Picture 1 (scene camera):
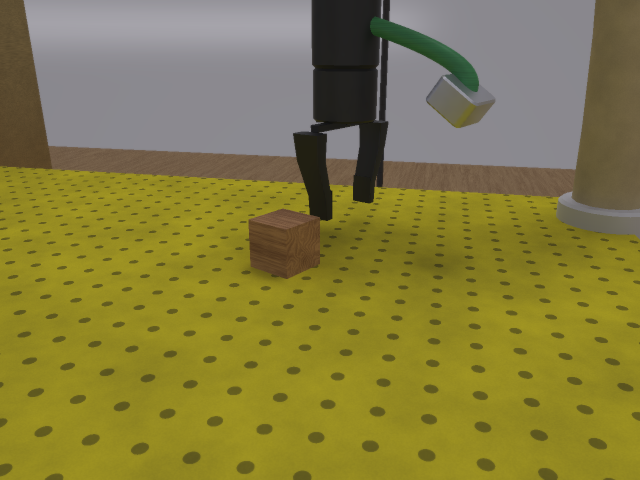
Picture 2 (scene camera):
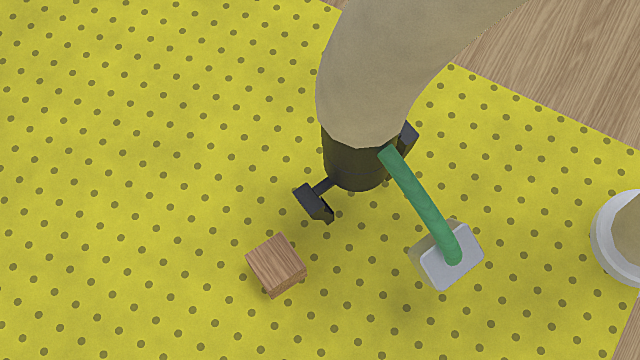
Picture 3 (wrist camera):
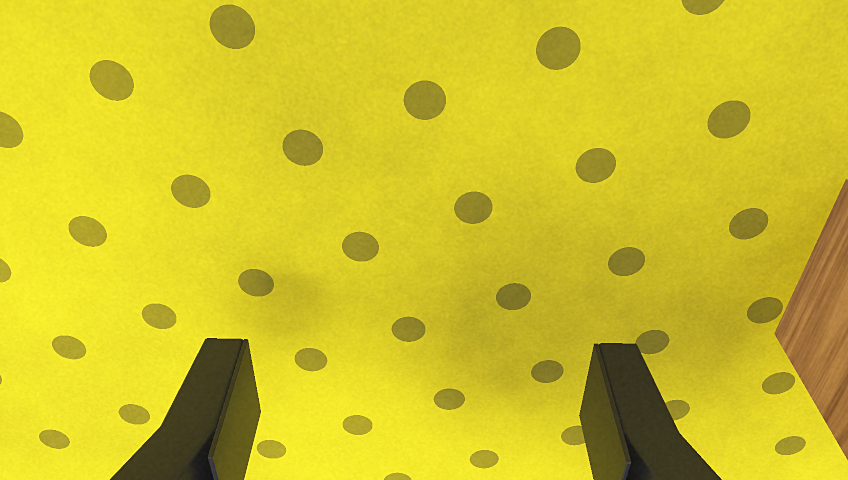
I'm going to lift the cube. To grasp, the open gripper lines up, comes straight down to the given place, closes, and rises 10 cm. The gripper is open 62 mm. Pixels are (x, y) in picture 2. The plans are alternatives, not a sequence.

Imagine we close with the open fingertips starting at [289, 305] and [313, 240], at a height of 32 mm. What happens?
It slips out as the fingers close.

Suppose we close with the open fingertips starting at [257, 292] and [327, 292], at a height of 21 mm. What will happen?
It slips out as the fingers close.

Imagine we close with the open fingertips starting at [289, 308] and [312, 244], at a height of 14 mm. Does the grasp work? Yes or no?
No

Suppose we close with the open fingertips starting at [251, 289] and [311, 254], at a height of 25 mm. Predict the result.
It's held firmly, and lifts cleanly.

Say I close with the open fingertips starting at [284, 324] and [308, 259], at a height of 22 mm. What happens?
It slips out as the fingers close.

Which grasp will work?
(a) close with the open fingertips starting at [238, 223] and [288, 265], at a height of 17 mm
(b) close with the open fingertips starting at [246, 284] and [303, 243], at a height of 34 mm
(b)

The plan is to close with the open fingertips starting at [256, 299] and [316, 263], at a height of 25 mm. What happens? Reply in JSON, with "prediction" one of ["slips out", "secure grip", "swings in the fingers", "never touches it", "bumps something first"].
{"prediction": "secure grip"}

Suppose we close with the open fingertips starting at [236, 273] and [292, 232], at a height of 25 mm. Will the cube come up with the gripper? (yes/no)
yes

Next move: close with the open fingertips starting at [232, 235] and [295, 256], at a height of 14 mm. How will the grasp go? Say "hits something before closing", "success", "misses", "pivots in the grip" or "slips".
hits something before closing

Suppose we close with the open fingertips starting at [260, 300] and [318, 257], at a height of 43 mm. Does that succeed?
No
